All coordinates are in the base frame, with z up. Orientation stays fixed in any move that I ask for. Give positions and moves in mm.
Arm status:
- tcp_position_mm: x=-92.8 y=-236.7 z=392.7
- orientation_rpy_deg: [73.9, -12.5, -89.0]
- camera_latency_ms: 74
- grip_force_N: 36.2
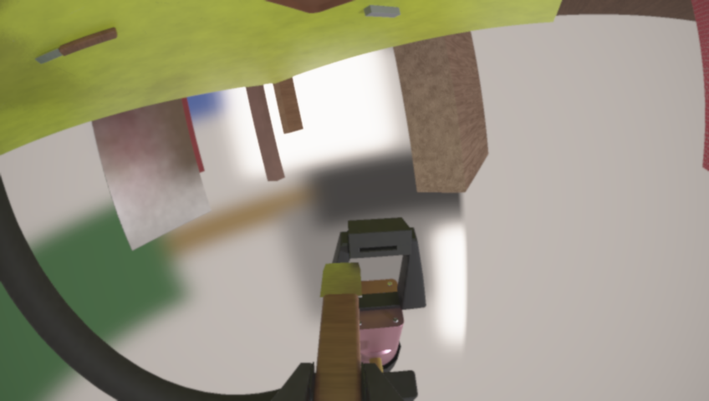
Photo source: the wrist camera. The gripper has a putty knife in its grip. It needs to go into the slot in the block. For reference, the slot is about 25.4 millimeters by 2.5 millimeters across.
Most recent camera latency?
74 ms
